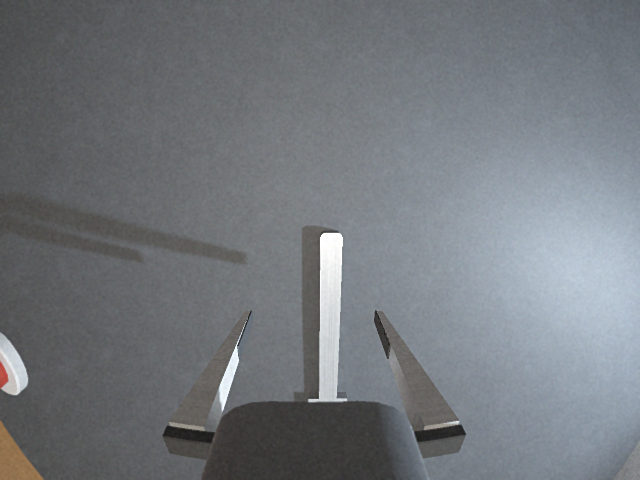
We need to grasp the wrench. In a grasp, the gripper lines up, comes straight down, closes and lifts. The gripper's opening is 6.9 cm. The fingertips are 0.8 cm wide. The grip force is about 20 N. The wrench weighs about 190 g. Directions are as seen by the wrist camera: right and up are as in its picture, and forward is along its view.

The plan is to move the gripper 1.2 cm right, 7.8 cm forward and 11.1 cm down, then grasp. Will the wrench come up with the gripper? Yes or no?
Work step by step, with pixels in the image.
Open fingertips: (290, 415) and (368, 414)
Their height above the table: 0.5 cm
Way in: clear.
The fingers overlap it by 0.4 cm from their tips.
Width at the pads: 3.1 cm
Once gripped, the pads press on it head-on.
Weight: about 190 g
Center of mass: (328, 352), 7.0 cm horizontally from the middle of where it's gripped
The pads can hold that.
Answer: Yes

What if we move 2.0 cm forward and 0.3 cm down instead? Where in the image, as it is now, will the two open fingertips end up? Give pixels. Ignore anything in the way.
(259, 313) and (369, 313)

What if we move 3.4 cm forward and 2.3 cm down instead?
(264, 337) and (365, 337)
